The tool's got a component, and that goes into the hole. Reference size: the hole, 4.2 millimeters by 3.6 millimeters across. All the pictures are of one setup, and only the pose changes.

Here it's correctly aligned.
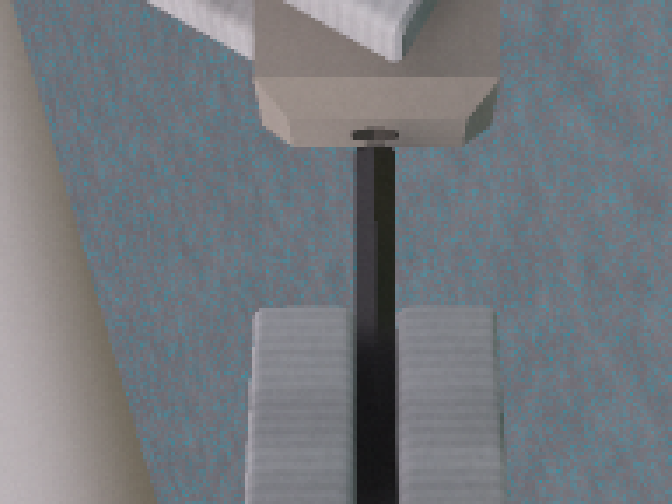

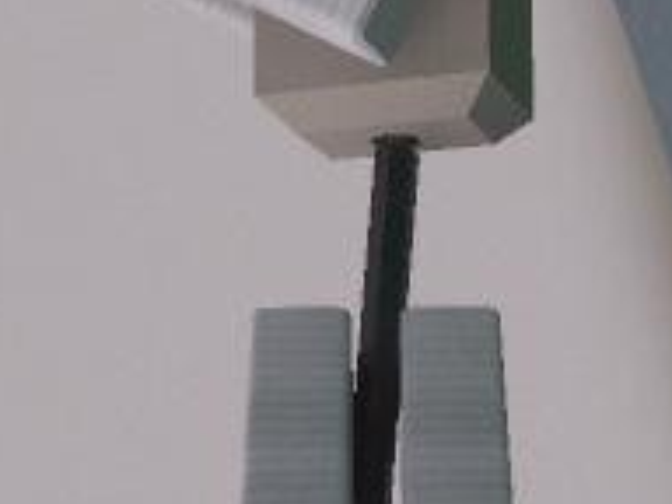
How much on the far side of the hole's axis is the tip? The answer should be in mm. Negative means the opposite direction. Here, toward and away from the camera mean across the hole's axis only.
1

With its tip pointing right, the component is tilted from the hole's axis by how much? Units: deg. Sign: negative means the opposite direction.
5

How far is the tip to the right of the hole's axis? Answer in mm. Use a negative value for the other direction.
0

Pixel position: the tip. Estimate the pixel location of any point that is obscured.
(397, 149)

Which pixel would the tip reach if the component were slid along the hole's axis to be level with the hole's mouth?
(397, 146)

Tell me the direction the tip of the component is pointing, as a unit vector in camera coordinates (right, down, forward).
[0.07, -0.99, 0.14]

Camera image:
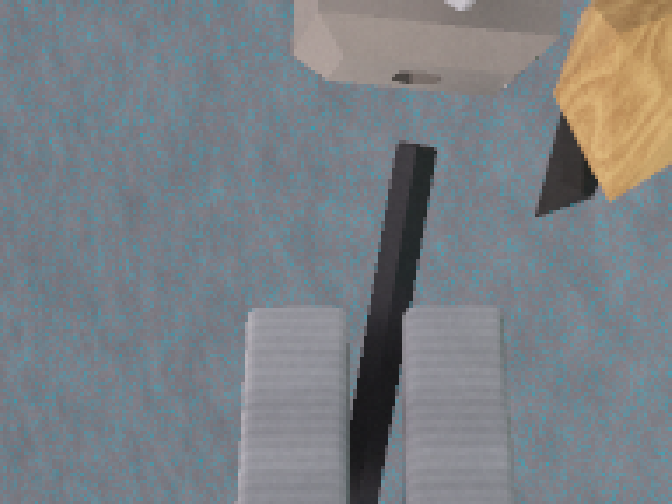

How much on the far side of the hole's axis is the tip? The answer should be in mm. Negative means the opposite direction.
-2

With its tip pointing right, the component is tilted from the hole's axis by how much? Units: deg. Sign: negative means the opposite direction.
7

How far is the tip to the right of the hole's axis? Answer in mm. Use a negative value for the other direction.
0

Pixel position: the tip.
(417, 145)

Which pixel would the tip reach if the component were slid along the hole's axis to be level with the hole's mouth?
(420, 70)

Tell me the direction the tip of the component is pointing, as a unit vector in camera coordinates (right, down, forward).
[0.17, -0.98, -0.06]

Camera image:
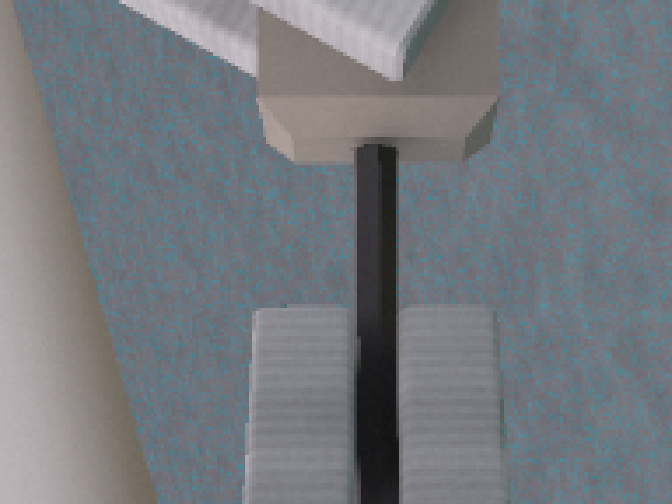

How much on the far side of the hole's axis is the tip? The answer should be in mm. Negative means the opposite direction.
-4

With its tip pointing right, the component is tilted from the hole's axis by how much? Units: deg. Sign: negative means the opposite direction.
0

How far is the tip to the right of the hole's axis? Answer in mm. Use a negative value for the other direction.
0

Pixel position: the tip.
(374, 147)

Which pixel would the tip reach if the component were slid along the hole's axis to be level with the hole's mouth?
(374, 138)

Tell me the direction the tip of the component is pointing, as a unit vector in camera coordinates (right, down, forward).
[-0.01, -0.99, 0.12]

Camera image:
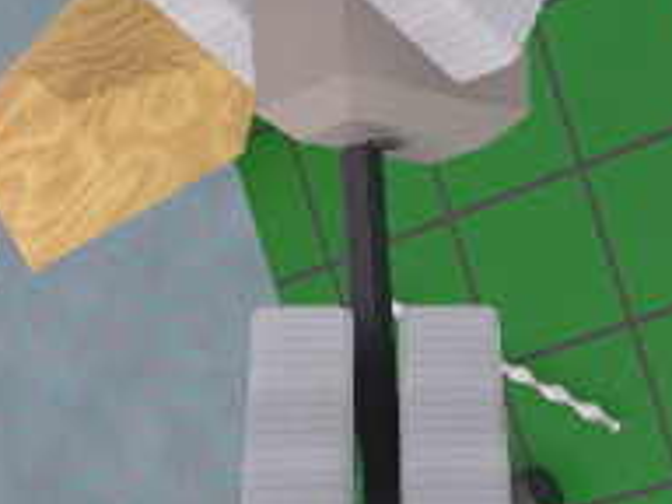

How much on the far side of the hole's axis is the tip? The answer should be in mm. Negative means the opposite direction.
-5

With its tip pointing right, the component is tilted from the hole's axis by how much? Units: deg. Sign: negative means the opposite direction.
-2

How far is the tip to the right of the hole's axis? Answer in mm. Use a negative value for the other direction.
-2

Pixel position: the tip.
(360, 148)

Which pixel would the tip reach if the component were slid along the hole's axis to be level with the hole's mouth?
(359, 125)

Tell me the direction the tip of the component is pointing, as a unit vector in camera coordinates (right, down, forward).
[-0.07, -0.99, 0.11]

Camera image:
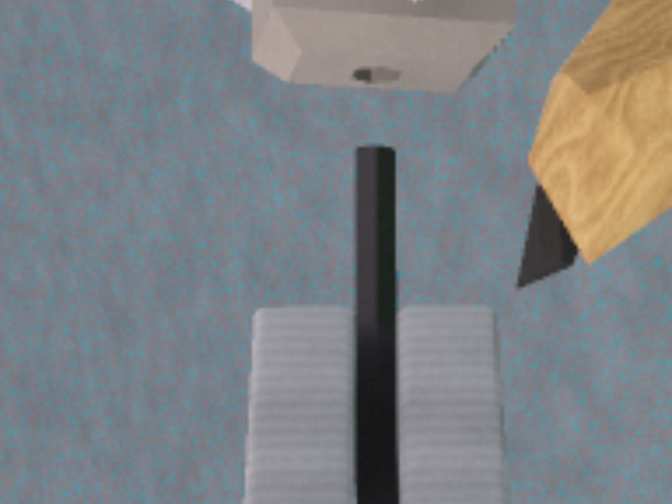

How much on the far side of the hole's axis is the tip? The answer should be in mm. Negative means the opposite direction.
1

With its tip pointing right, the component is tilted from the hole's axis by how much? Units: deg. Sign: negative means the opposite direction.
0

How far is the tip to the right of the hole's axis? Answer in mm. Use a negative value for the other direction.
0

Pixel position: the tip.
(374, 150)

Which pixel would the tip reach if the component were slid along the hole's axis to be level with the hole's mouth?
(374, 79)

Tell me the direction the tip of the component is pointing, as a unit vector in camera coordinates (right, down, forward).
[-0.01, -0.99, 0.16]

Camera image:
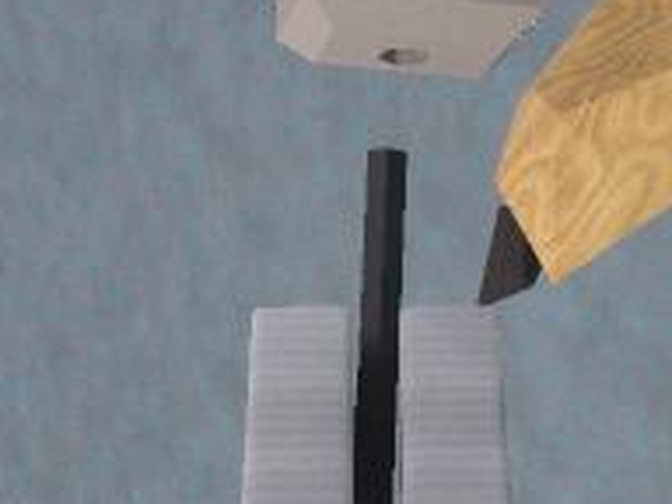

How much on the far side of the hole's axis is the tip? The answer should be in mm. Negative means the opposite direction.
3

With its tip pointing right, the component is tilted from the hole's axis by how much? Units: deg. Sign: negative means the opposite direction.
2

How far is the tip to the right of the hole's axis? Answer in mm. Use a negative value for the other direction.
-1

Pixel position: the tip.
(387, 153)

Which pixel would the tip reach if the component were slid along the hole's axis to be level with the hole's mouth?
(388, 68)

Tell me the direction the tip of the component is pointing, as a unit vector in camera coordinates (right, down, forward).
[0.03, -0.98, 0.21]

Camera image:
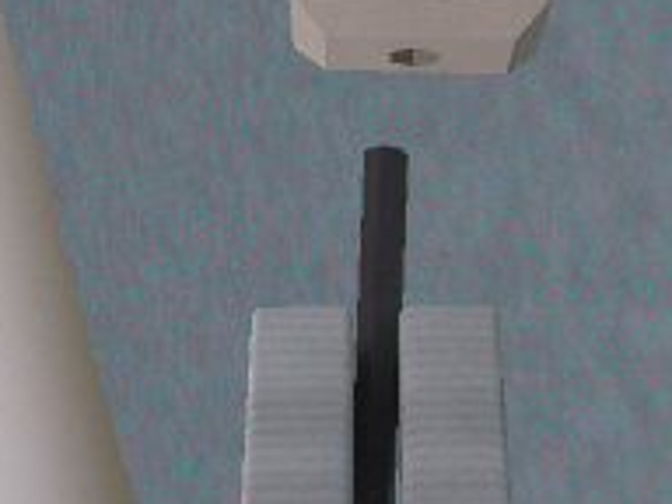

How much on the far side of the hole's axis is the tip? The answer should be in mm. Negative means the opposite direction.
10

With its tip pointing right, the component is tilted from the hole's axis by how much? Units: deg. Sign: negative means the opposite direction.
2

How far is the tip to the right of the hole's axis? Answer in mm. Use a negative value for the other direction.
-2

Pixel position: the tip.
(386, 150)

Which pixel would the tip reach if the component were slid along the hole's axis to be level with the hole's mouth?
(387, 99)

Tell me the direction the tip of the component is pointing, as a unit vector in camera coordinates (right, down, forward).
[0.03, -0.99, 0.16]
